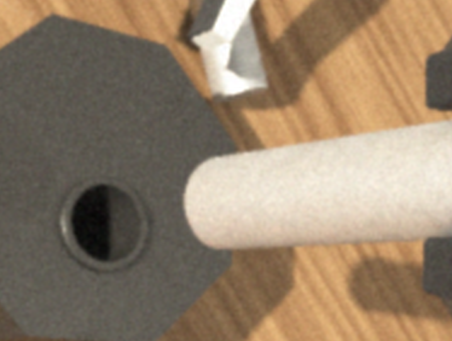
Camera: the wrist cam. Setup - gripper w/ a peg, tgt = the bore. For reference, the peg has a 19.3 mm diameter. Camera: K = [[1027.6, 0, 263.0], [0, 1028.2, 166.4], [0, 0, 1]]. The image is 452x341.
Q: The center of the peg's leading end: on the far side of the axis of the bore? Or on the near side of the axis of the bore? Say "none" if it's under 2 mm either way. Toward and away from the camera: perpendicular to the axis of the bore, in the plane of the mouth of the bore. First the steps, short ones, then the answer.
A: Tip at [223, 203], bore at [106, 222]
Gap along the axis ≈ 58.7 mm
Pushed straight in, it lands at [92, 243]
Its miss has a component of 19.5 px to the near side
Scale that way ≈ 3.48 px/mm
Offset = 19.5 / 3.48 = 5.6 mm
Final answer: near side
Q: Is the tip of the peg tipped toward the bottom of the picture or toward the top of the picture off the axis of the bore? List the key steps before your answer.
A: Tip at [223, 203]
50 mm back along its center line: [398, 185]
If it were straight, that would be at [387, 152]
The difference has a component of 34.4 px toward the bottom of the picture
At about 5.86 px/mm, that's 34.4 / 5.86 = 5.9 mm
Its tail end leans asin(5.9 / 50) = 7° that way, so its tip points toward the top of the picture
Final answer: up
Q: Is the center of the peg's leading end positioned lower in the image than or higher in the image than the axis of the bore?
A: lower
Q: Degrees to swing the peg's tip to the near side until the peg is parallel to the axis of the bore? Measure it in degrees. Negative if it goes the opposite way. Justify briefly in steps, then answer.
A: If it were straight, the peg would be seen about 36° from end-on
It's seen about 37° from end-on
Its tail end leans 37 - 36 = 1° to the far side, so its tip points to the near side
Final answer: -1
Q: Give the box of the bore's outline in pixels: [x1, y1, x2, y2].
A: [70, 184, 141, 262]
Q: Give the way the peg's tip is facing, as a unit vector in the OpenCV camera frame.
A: [-0.63, 0.09, 0.77]
